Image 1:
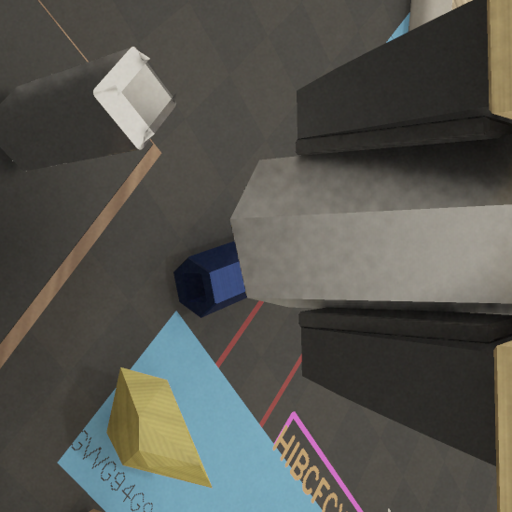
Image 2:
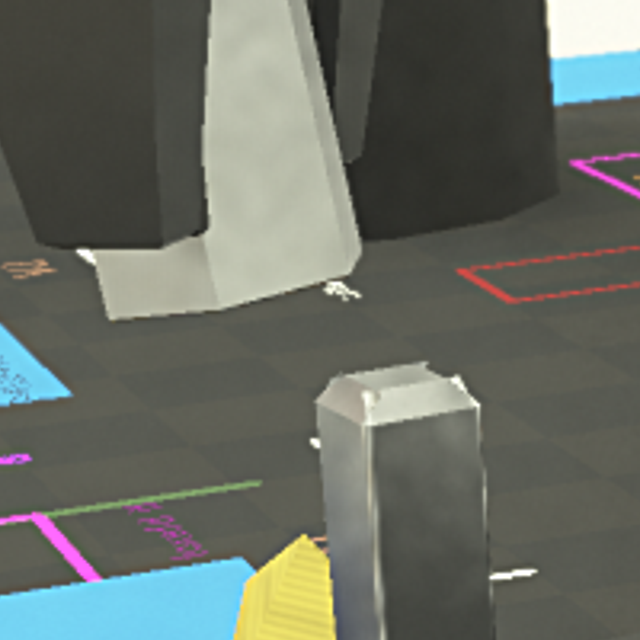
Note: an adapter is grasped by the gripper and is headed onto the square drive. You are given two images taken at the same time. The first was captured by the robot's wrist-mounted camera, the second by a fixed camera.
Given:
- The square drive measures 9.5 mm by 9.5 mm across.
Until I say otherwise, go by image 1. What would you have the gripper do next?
Swing the adapter's tail end 2.0 deg up in the image and 9.0 deg towards the camera, pivoting on its leading end. Turn it 31.3 deg clockwise, as seen from its tail end. Move the adapter 20.5 mm up in the image and 17.4 mm towards the camera. Then push it straight on.
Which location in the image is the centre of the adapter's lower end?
(273, 235)
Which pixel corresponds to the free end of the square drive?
(147, 95)
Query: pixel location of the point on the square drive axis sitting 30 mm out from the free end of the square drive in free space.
(348, 42)
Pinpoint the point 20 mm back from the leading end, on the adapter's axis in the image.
(405, 231)
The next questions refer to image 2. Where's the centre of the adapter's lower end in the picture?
(238, 288)
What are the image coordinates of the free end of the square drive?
(395, 376)
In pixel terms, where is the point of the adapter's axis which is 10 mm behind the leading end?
(209, 165)
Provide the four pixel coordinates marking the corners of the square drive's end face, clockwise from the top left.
(325, 374), (420, 358), (465, 379), (368, 396)
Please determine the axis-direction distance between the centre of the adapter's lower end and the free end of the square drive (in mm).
1.8
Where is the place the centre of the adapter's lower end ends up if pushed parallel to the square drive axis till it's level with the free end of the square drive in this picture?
(240, 310)
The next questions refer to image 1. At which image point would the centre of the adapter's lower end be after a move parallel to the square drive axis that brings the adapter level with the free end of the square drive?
(263, 236)
